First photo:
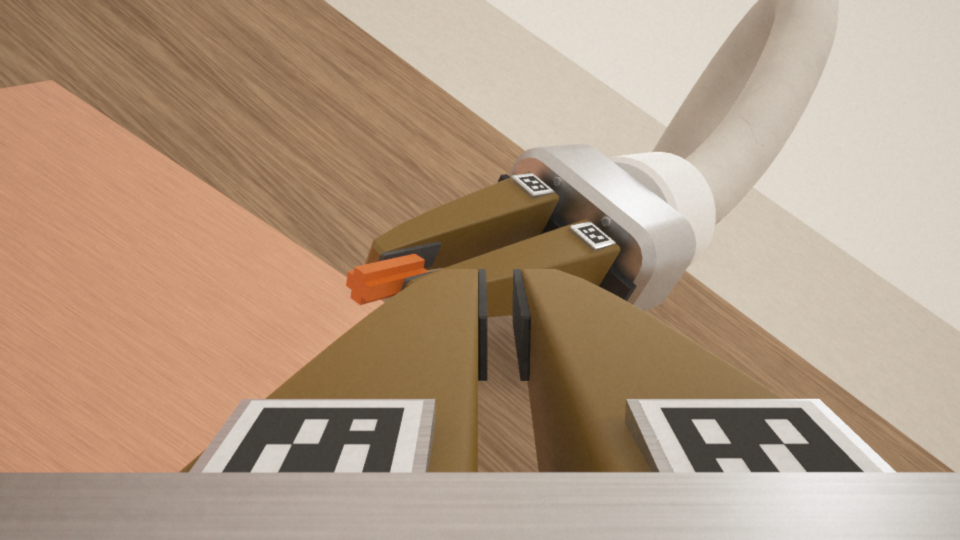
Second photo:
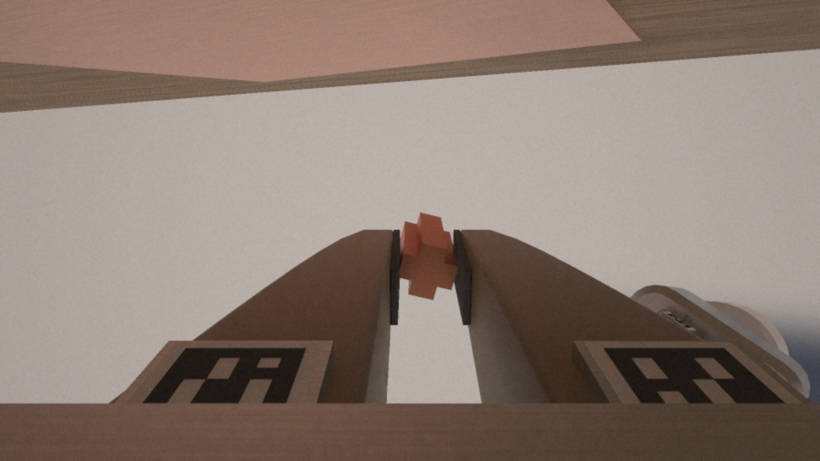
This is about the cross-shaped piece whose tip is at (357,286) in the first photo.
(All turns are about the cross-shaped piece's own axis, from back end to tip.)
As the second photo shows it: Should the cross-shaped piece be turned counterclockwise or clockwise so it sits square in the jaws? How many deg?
Counterclockwise, 14°
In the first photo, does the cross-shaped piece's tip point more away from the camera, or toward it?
Toward
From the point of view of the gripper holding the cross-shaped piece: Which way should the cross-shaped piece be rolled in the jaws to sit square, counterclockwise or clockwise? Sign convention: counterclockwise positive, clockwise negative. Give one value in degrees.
14
